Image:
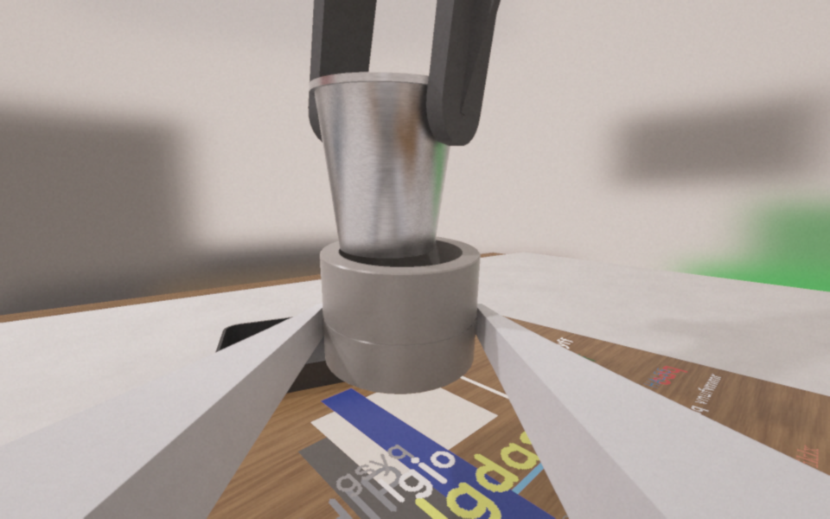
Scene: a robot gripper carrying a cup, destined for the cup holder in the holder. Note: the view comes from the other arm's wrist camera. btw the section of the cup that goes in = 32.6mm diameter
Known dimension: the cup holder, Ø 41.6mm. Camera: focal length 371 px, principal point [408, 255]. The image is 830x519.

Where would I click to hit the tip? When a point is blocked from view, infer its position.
[387, 245]
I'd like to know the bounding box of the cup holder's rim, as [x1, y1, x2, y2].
[338, 236, 462, 267]
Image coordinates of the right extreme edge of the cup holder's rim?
[461, 249]
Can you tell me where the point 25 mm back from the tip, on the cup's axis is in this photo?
[387, 172]
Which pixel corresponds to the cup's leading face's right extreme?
[434, 246]
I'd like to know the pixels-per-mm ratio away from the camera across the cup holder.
0.7
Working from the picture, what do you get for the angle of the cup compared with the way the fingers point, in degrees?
10
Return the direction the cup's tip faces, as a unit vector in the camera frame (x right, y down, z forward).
[-0.01, 0.97, 0.26]
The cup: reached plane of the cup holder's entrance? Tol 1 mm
yes
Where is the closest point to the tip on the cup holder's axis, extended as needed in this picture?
[400, 248]
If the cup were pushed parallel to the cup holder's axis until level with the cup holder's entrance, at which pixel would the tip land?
[387, 246]
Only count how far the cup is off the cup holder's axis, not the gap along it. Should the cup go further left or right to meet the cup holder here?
right
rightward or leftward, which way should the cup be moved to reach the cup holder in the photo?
rightward
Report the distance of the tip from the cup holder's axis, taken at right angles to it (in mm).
6.0
